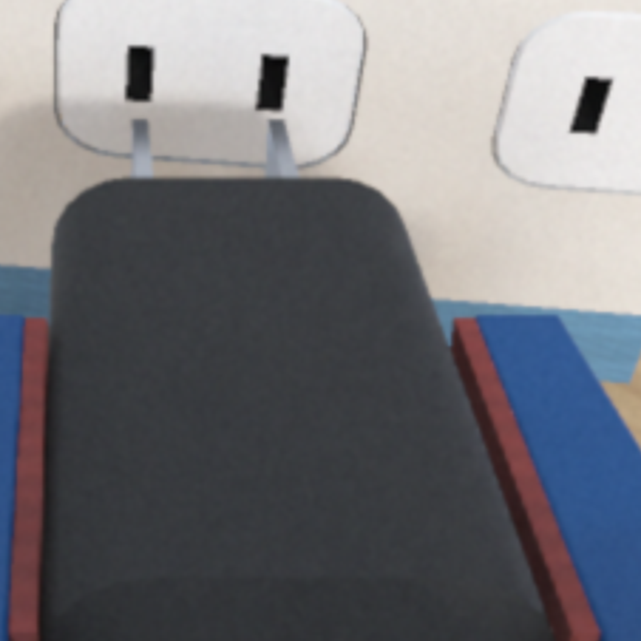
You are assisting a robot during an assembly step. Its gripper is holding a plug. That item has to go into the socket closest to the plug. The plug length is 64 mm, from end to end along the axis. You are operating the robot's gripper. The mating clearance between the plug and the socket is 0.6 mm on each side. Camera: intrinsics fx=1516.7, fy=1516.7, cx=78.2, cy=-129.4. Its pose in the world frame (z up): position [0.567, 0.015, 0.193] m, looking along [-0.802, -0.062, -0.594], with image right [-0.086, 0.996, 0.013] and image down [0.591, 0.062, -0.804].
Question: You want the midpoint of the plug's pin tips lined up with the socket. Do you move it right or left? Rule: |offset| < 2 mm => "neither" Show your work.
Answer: Tip at [206, 146], socket at [205, 78]
Gap along the axis ≈ 5.7 mm
Pushed straight in, it lands at [207, 103]
Its miss has a component of 2.6 px right
Scale that way ≈ 10.39 px/mm
Offset = 2.6 / 10.39 = 0.3 mm
So: neither
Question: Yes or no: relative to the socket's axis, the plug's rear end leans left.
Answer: no
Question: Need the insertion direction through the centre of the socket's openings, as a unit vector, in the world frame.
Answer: [-1.00, 0.00, 0.00]
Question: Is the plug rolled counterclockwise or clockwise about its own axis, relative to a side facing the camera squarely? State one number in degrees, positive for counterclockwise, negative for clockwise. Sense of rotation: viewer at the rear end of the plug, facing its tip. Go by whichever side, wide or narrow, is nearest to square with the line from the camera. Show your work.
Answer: Across its tip, its midline runs from [131, 146] to [282, 146]
Square to the camera, that would run from [132, 157] to [281, 135]
So it's rolled about 9° clockwise
So: -9
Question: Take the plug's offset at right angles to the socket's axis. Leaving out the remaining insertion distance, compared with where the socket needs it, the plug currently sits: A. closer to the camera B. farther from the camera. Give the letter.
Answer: B
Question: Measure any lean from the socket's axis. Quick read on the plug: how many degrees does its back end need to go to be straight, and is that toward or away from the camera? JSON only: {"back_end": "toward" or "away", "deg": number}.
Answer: {"back_end": "away", "deg": 16}
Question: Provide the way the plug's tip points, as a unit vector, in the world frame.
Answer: [-0.96, -0.08, -0.28]
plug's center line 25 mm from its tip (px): [231, 308]
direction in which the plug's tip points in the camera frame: [0.00, -0.34, 0.94]
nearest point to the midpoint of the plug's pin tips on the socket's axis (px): [204, 121]
